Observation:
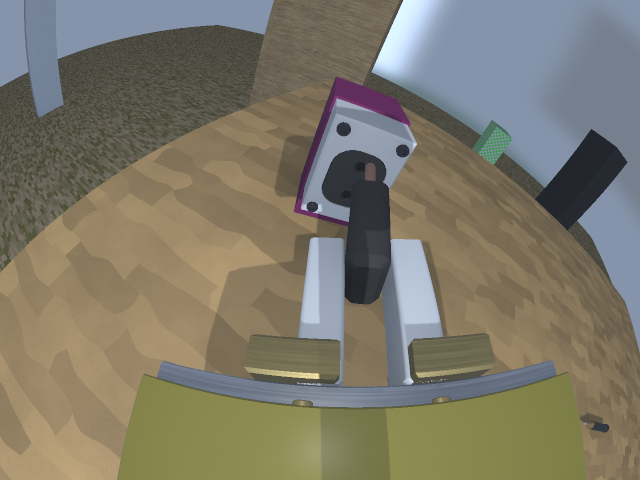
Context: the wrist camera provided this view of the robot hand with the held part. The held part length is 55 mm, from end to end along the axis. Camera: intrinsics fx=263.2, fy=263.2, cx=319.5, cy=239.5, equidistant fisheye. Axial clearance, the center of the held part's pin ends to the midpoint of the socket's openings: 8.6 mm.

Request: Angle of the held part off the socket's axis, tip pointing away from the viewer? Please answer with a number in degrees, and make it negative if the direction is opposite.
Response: -4
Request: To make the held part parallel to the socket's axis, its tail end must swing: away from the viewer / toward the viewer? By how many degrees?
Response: Toward, 4°
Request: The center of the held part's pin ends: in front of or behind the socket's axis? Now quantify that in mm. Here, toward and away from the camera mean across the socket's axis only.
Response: In front, 5.5 mm
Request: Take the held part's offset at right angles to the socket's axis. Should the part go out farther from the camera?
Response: Yes
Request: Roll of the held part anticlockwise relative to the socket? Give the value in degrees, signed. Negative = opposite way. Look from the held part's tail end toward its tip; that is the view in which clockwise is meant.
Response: 20
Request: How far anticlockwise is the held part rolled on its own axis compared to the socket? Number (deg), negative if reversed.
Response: 20
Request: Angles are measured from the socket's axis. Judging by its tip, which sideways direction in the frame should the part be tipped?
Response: Left
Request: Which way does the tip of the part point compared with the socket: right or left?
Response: Right
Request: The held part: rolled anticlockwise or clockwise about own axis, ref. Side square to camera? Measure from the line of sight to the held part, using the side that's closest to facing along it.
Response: Clockwise
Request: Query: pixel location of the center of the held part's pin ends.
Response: [368, 181]
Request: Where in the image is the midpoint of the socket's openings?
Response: [353, 181]
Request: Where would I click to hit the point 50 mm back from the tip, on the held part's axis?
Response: [364, 276]
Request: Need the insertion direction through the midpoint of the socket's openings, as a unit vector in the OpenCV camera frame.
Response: [0.06, -0.75, 0.66]
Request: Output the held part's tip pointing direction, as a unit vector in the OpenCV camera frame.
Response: [0.14, -0.80, 0.58]
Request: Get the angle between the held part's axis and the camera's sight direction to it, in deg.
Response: 41°
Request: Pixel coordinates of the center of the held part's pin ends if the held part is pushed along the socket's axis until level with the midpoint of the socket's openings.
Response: [367, 171]
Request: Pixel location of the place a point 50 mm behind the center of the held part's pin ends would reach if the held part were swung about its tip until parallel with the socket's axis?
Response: [378, 270]
